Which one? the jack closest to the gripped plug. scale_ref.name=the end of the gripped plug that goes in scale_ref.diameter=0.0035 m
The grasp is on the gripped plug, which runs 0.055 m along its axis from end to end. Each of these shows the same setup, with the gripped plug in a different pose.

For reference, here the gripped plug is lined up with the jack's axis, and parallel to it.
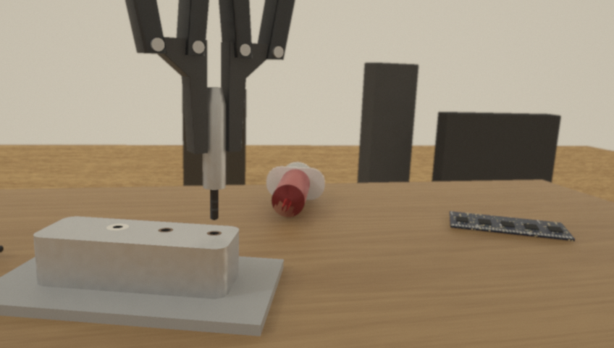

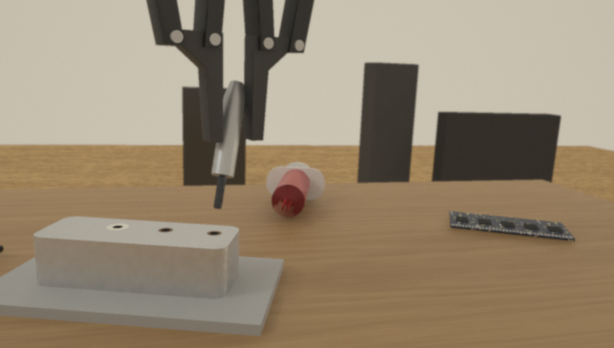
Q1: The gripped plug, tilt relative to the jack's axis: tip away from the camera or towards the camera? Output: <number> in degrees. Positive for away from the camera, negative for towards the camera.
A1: -21
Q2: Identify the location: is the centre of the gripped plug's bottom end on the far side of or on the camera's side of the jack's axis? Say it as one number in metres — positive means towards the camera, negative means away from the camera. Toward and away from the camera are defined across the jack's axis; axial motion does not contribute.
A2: 0.0036
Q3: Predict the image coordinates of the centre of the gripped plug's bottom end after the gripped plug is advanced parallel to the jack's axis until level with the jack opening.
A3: (217, 236)

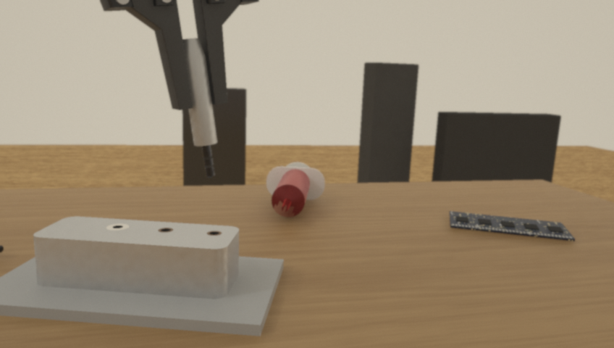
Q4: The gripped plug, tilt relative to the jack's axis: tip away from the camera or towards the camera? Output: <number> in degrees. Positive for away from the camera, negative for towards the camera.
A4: 2
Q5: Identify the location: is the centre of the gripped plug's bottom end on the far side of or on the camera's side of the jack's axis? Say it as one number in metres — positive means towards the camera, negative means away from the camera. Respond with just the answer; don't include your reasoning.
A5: 0.0013
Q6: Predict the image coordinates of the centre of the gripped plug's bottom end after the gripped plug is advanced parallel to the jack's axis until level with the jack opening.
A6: (210, 234)

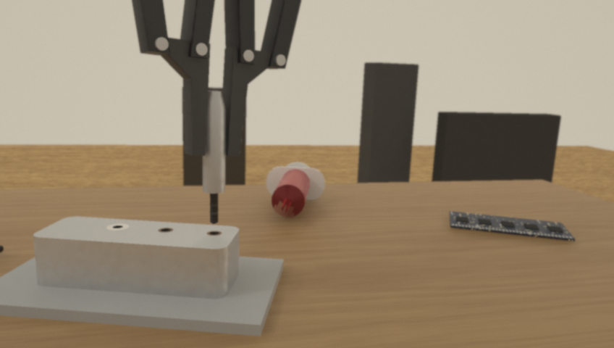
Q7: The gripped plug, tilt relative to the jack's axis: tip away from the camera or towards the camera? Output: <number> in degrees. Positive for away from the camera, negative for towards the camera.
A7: 0
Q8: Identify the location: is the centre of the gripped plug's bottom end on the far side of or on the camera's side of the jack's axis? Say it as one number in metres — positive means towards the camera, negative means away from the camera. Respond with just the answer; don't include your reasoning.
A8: -0.0001
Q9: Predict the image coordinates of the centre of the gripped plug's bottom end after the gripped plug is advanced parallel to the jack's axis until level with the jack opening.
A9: (214, 233)

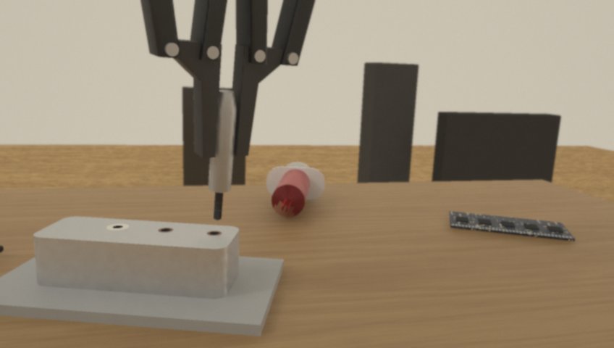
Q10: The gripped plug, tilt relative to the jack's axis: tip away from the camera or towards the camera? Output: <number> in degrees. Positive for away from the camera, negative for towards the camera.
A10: 8
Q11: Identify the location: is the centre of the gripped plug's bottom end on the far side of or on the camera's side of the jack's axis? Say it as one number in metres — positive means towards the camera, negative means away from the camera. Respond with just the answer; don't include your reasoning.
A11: -0.0024
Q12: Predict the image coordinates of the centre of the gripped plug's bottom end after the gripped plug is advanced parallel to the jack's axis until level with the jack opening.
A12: (217, 231)

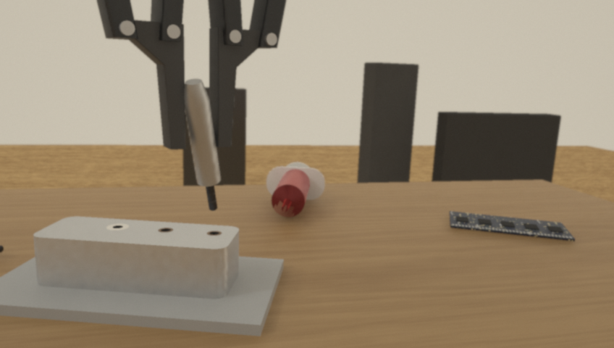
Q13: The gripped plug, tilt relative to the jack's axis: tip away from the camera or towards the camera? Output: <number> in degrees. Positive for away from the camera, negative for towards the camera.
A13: 18
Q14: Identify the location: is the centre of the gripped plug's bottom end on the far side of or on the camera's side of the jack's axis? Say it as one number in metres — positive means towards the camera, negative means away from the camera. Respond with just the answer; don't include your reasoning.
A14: 0.0046
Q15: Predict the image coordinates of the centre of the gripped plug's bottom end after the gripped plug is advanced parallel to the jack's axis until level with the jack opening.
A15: (213, 236)

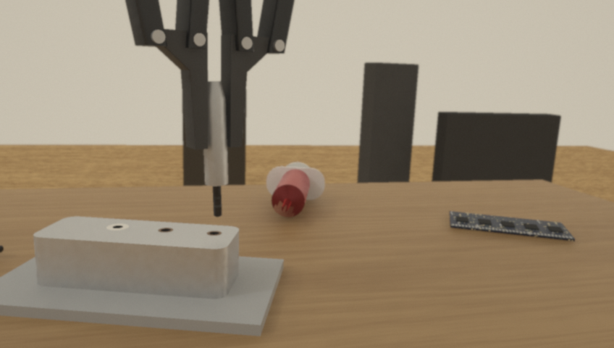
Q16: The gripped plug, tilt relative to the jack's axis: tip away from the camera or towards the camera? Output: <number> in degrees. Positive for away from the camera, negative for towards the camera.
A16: 1
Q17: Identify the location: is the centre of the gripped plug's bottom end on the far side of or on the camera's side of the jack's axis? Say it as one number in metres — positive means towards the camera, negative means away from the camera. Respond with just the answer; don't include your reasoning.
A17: 0.0035
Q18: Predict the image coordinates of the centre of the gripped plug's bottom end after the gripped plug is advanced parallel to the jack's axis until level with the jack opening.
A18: (217, 235)

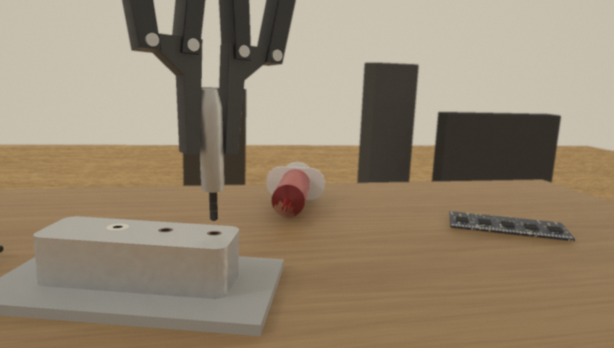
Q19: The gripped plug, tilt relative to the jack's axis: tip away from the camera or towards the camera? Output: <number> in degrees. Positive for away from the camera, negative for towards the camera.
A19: 6
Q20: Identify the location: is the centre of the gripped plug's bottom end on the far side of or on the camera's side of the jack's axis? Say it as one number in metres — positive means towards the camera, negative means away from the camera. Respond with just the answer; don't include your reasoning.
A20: 0.0002
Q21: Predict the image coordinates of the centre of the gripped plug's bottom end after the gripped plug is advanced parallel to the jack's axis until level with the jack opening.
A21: (214, 233)
